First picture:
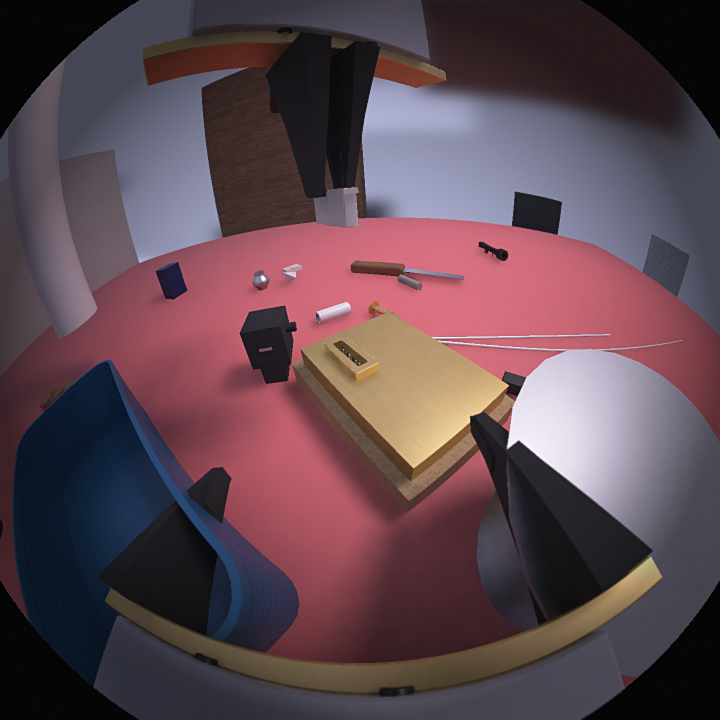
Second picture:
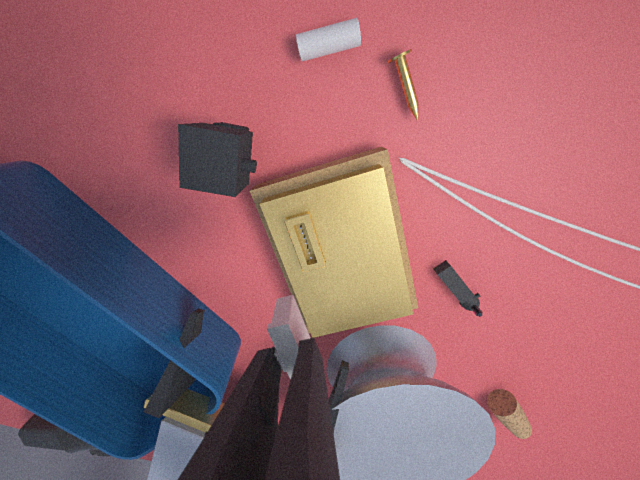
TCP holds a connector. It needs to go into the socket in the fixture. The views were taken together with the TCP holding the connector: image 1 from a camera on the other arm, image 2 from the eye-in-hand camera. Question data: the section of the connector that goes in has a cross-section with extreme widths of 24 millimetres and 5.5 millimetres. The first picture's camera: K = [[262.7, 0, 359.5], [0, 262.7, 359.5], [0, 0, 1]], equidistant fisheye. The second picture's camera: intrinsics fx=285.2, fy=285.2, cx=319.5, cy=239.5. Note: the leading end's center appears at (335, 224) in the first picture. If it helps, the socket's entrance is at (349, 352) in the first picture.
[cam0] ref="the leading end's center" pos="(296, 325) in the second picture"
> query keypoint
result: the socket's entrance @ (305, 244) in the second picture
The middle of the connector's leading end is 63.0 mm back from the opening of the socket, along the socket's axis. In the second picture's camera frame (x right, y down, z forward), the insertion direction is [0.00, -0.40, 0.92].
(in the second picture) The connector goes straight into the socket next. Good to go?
Yes. It's lined up and straight, so slide it straight in.
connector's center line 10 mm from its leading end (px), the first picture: (333, 200)
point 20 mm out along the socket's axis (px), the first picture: (345, 317)
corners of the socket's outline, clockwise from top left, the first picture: (332, 343), (341, 339), (368, 361), (358, 366)
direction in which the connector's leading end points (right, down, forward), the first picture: [0.07, 0.78, 0.62]
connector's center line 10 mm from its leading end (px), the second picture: (294, 348)
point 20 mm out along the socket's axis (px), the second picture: (303, 262)
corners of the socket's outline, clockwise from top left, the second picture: (293, 225), (304, 222), (317, 262), (307, 265)
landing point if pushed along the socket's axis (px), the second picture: (305, 244)
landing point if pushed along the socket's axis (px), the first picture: (349, 352)
